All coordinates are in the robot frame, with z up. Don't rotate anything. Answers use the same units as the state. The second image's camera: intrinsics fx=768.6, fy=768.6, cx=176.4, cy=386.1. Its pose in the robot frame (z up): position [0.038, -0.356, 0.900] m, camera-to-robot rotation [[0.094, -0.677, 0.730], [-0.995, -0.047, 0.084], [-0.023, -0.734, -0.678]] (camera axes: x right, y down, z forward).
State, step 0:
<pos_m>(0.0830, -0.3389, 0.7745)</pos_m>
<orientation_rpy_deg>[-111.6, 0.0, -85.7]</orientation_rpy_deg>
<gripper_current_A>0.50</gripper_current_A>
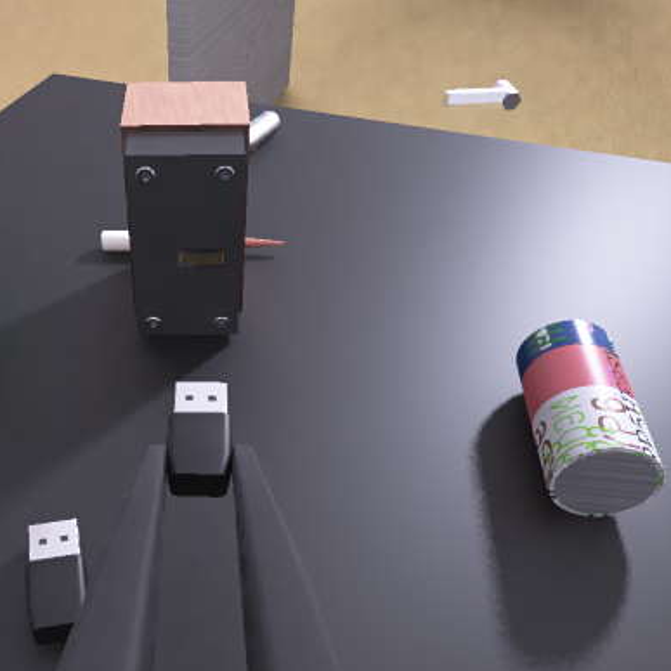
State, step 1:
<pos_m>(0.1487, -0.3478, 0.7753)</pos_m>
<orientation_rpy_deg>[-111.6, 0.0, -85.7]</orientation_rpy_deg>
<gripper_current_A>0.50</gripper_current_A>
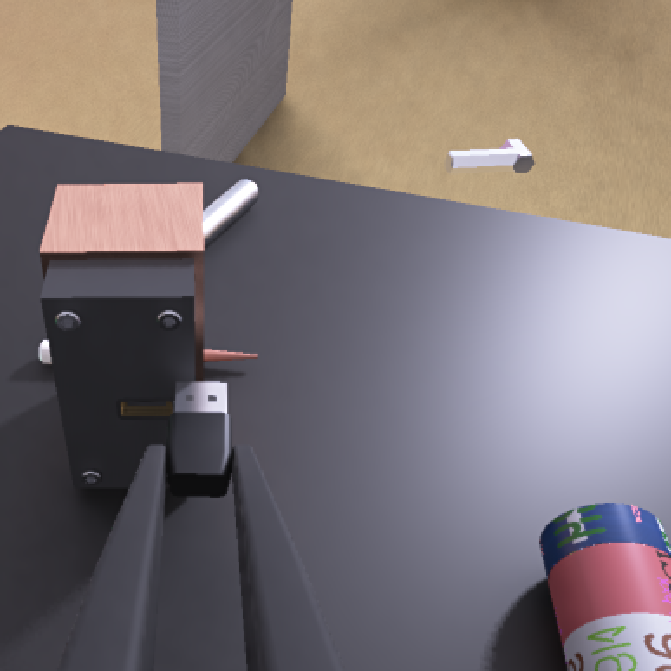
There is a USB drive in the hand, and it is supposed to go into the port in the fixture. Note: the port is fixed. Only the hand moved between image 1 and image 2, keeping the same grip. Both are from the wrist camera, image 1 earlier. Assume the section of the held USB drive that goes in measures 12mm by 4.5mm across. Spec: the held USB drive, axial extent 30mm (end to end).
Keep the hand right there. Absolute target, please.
(0.1487, -0.3478, 0.7753)
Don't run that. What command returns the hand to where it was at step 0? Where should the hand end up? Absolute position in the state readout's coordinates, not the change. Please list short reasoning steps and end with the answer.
Now at (0.1487, -0.3478, 0.7753)
Move by (-0.0657, 0.0089, -0.0008)
x: 0.1487 - 0.0657 = 0.0830
y: -0.3478 + 0.0089 = -0.3389
z: 0.7753 - 0.0008 = 0.7745
Final answer: (0.0830, -0.3389, 0.7745)
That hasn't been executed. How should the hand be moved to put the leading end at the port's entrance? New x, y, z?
(0.1480, -0.3345, 0.7684)
